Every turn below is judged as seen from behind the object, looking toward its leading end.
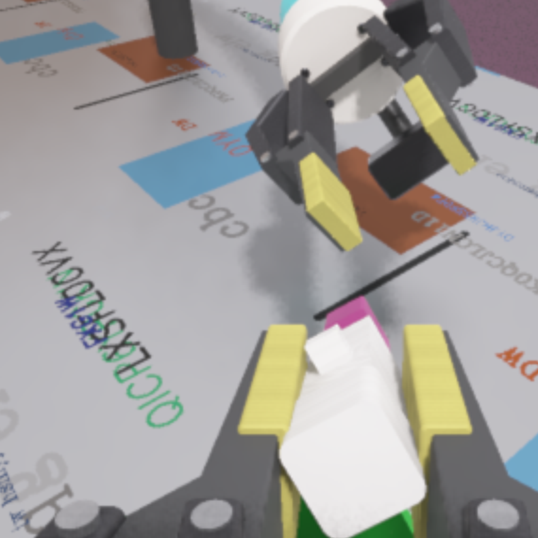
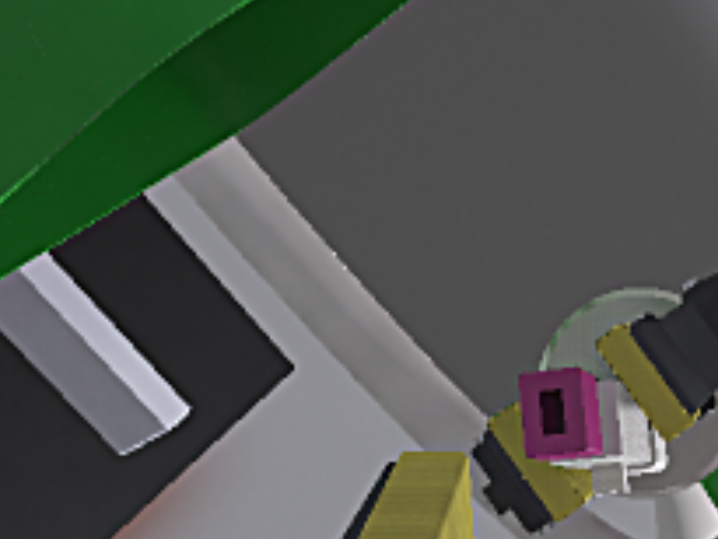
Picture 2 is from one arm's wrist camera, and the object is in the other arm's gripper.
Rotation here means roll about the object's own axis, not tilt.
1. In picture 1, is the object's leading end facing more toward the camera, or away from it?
Away
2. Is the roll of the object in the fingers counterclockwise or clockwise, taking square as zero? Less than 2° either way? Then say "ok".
Counterclockwise
